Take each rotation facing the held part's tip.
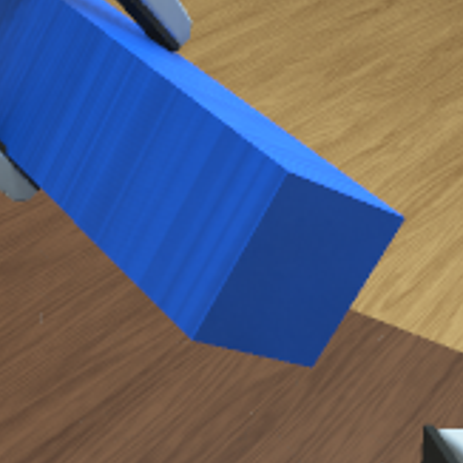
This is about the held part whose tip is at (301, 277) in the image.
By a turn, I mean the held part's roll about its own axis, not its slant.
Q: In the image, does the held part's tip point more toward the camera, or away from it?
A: Toward

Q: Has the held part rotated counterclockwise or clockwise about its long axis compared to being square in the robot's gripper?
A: Counterclockwise
